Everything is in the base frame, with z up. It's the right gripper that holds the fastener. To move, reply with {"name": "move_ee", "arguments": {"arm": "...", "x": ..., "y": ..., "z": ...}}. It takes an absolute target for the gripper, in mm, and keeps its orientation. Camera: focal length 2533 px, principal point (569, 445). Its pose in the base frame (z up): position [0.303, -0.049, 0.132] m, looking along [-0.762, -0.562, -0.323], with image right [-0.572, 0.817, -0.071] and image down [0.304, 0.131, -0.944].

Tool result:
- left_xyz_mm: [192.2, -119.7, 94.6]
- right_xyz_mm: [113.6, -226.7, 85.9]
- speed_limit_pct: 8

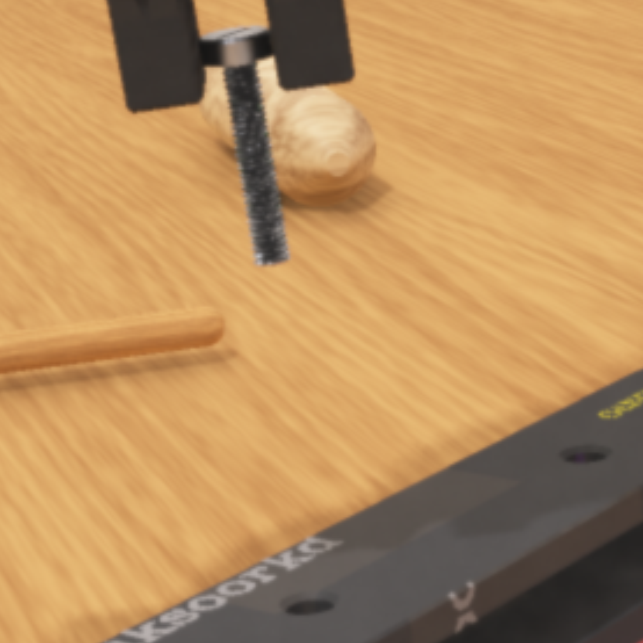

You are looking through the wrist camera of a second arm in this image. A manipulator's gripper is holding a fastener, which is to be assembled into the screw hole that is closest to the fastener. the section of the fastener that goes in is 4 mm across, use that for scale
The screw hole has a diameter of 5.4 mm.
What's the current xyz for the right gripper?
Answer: [113.6, -226.7, 85.9]
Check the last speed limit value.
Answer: 8%
